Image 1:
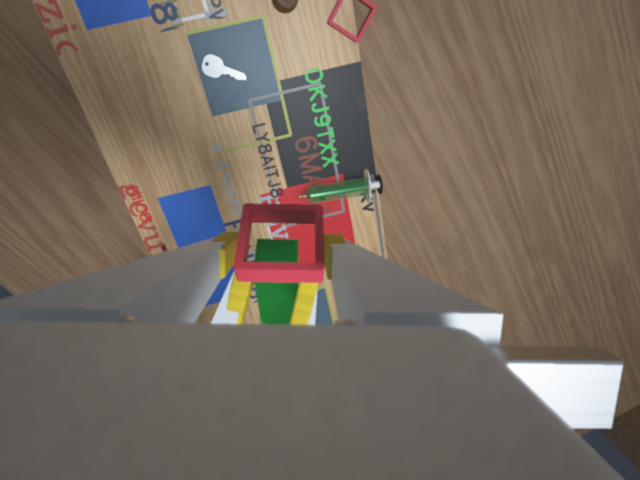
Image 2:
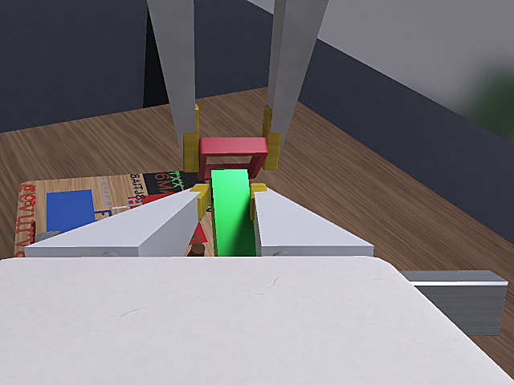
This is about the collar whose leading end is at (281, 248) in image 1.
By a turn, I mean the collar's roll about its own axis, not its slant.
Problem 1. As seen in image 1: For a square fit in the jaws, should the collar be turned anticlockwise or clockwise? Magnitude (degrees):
0°
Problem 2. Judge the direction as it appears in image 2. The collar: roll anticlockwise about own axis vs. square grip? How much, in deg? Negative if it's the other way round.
0
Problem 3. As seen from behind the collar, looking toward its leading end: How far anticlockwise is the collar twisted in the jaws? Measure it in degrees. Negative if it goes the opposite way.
0
